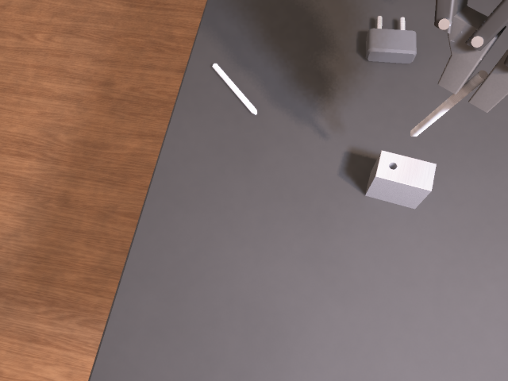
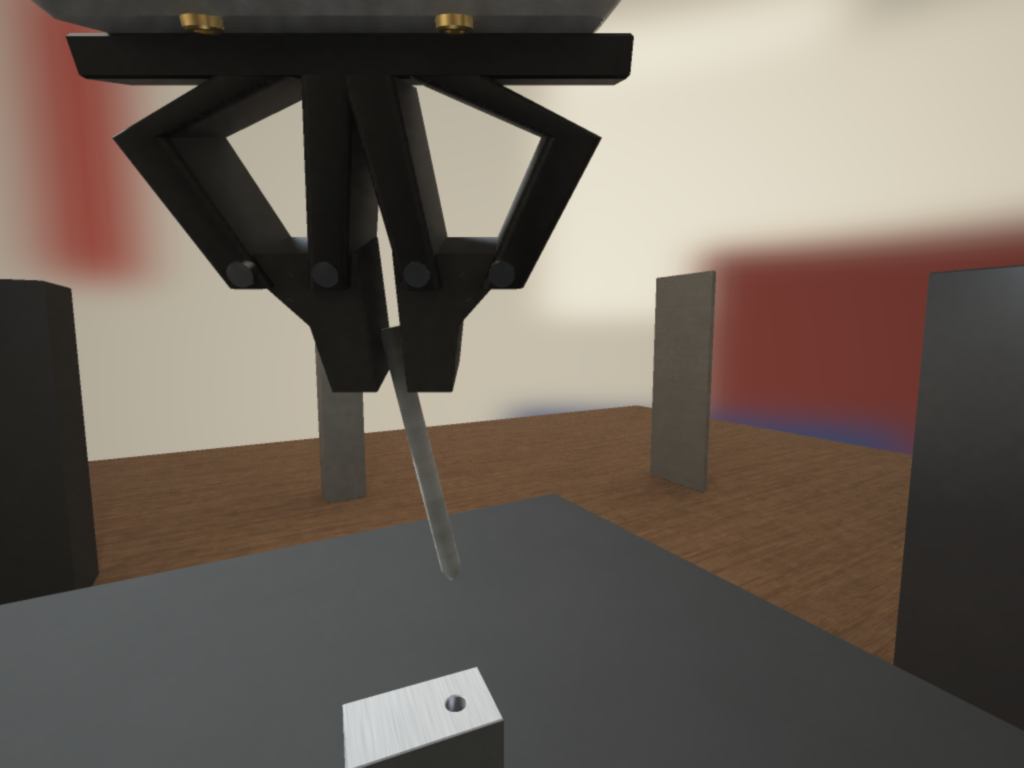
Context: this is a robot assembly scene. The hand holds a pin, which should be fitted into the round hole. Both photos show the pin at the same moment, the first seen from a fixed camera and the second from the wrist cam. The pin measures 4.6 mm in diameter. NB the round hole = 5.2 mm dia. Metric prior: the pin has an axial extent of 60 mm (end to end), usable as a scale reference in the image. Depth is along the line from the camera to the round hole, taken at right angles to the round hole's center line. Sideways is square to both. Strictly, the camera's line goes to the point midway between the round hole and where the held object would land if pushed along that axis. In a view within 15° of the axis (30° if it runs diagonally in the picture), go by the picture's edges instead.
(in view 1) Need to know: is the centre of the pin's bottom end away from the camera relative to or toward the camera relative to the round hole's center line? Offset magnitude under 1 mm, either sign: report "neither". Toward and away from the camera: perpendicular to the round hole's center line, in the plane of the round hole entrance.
away

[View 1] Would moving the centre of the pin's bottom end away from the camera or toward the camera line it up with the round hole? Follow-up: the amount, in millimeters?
toward, 3.2 mm

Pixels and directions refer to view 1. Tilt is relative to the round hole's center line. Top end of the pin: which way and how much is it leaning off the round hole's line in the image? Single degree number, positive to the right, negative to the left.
12.2°

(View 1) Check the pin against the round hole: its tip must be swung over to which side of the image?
Right
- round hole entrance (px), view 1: [393, 165]
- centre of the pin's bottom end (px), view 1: [411, 135]
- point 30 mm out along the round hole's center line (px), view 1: [406, 143]
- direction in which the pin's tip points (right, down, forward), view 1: [-0.16, 0.31, 0.94]
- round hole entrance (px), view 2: [456, 703]
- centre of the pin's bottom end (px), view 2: [453, 577]
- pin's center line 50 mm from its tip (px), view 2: [401, 374]
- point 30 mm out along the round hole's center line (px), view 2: [454, 590]
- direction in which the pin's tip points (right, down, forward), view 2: [0.20, 0.96, 0.19]
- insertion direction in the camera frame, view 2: [0.00, 0.99, 0.11]
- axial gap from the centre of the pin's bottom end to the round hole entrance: 34.9 mm
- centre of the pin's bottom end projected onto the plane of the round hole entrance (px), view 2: [455, 713]
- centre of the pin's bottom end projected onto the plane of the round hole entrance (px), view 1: [395, 162]
